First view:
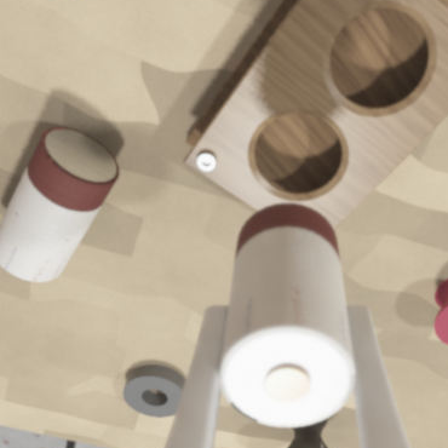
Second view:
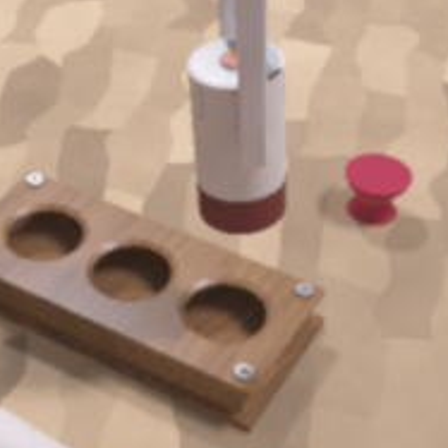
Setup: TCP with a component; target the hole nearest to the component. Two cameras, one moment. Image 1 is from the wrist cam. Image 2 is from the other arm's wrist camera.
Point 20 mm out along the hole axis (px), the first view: [297, 190]
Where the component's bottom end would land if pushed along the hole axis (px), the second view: [233, 313]
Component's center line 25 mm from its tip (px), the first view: [287, 304]
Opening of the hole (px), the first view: [298, 157]
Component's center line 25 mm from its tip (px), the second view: [239, 138]
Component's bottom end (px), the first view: [287, 247]
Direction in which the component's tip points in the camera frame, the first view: [0.00, -0.59, 0.80]
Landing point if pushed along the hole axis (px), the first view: [291, 164]
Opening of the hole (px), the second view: [225, 309]
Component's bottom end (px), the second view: [242, 208]
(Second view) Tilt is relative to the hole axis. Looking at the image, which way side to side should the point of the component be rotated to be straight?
Left
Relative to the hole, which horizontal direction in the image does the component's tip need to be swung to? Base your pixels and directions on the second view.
Left
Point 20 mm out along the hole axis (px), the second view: [229, 264]
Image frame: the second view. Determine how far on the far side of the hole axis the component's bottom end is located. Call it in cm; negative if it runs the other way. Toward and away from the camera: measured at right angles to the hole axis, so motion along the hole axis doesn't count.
-0.1
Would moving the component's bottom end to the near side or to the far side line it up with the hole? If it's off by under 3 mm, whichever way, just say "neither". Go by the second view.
neither
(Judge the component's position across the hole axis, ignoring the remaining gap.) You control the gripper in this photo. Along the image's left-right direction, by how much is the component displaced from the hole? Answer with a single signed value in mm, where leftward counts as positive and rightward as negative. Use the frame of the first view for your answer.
+2 mm
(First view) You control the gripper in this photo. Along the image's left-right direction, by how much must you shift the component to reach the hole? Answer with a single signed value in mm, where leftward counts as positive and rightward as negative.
-2 mm
